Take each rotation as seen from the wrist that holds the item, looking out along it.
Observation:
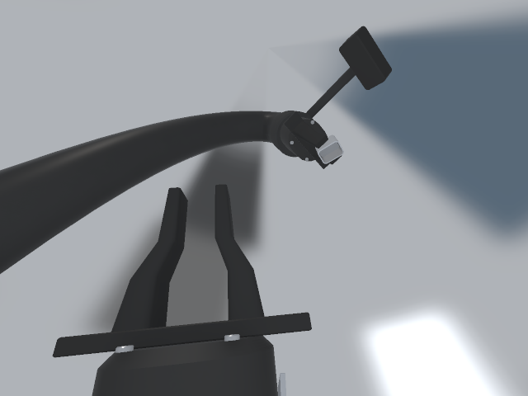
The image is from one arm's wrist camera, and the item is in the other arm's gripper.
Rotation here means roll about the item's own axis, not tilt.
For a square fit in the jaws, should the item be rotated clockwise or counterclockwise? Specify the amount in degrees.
clockwise, 8°
